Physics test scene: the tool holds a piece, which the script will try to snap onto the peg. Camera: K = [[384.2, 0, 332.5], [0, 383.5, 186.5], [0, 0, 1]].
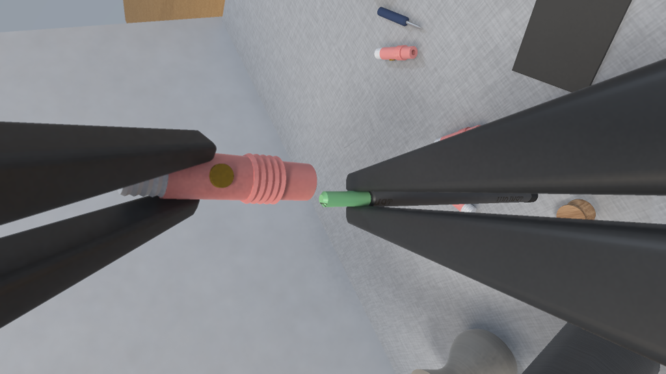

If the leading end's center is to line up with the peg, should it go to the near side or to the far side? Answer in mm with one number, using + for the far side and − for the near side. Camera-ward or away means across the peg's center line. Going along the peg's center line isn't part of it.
-7
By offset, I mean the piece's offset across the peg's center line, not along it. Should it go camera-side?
Yes.
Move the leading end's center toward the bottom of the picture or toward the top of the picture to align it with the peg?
Down
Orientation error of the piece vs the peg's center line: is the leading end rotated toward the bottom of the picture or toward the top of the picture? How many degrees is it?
Down, 2 deg
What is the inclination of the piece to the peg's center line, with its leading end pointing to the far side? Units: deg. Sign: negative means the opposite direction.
7
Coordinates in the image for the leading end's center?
[306, 182]
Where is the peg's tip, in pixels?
[321, 199]
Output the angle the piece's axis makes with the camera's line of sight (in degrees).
56 deg
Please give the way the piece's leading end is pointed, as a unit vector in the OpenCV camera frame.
[0.79, 0.04, 0.61]
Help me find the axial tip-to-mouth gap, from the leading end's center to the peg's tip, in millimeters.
2 mm
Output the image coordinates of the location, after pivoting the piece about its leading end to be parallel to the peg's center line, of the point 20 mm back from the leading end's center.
[253, 181]
